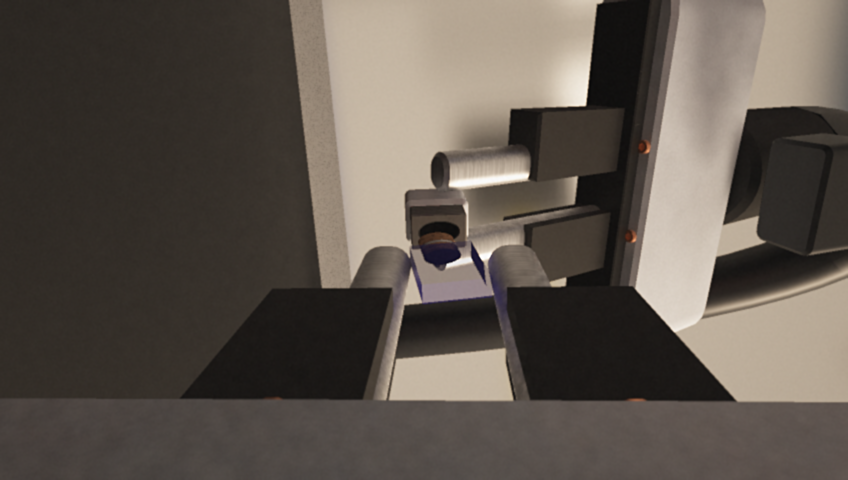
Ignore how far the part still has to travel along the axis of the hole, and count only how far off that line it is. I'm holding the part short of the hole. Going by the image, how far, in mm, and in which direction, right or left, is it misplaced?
1 mm, left

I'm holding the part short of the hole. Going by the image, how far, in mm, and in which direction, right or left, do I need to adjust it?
1 mm, right

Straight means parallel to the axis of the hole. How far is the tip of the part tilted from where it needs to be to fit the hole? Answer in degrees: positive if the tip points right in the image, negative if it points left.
-5.9°

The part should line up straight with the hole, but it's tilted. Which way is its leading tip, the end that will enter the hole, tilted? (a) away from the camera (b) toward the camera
b

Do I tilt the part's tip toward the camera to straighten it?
No.
